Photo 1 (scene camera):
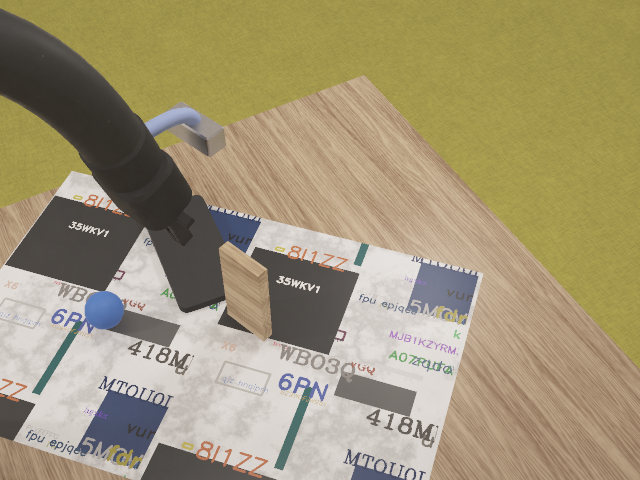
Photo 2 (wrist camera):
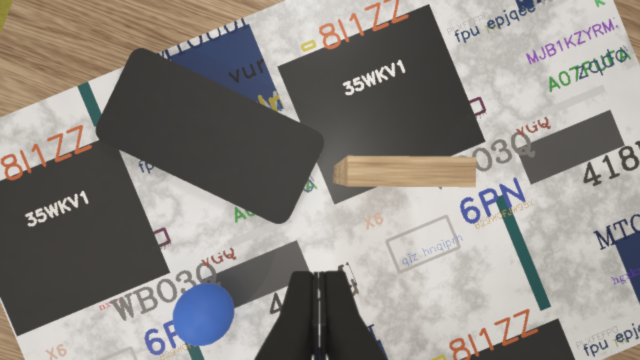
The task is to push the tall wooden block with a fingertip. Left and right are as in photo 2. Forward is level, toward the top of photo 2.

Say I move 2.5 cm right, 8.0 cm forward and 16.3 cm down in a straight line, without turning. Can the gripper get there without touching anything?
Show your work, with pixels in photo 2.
Path of the gripper's tip: (318, 291) to (347, 125)
Height above the table: 15.3 cm to -1.0 cm
After 5.8 cm, a finger hits the tall wooden block at (349, 185).
Answer: No
